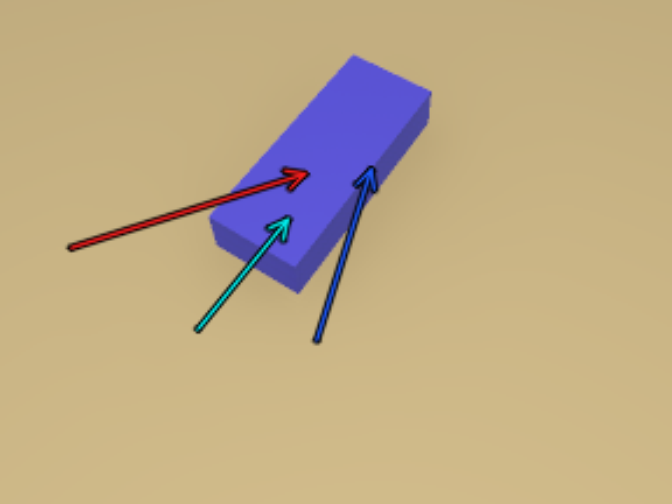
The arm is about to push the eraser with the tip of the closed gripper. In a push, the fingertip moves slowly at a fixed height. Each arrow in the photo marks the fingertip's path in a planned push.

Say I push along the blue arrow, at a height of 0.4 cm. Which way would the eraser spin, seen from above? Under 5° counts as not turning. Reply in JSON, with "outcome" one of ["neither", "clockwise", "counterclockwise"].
{"outcome": "neither"}
